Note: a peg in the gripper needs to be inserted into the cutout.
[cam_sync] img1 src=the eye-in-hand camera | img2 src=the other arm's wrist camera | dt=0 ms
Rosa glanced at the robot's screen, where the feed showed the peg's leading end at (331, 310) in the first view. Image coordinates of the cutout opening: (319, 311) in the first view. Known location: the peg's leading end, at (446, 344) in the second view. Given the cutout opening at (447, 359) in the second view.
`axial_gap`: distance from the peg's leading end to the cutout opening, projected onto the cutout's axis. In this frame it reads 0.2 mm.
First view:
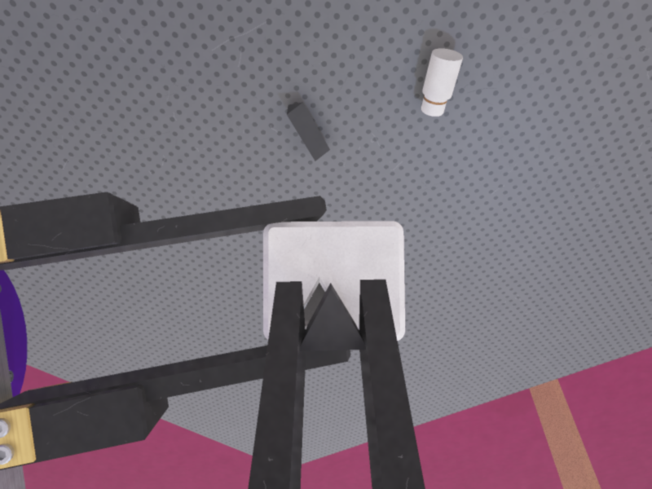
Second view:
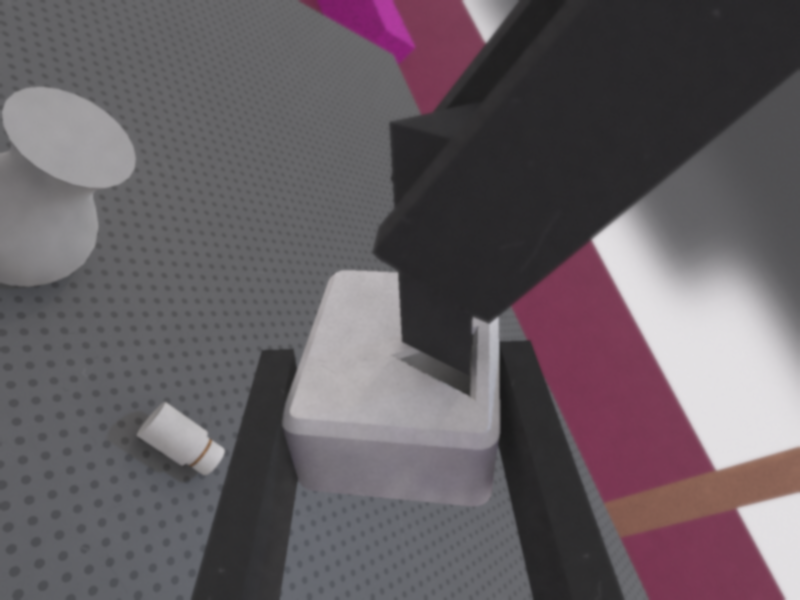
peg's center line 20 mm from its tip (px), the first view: (331, 316)
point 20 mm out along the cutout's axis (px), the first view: (318, 318)
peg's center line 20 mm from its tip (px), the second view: (448, 272)
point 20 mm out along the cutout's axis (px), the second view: (449, 286)
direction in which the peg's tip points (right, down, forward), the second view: [0.04, 0.75, 0.66]
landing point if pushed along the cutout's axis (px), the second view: (446, 344)
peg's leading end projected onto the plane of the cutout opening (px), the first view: (331, 310)

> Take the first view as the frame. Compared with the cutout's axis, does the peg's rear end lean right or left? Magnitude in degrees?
0 degrees

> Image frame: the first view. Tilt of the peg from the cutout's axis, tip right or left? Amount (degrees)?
0 degrees

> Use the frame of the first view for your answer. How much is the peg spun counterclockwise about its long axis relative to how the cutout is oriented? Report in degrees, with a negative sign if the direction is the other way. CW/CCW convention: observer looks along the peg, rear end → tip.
1

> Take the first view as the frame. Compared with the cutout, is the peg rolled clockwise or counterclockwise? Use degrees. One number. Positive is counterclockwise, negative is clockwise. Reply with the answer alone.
1

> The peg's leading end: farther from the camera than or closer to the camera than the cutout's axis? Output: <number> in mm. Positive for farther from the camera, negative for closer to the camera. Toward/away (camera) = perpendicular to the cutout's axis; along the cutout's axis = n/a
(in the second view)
4.2

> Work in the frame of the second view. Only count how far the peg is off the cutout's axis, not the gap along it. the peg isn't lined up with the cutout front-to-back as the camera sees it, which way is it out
back, away from the camera
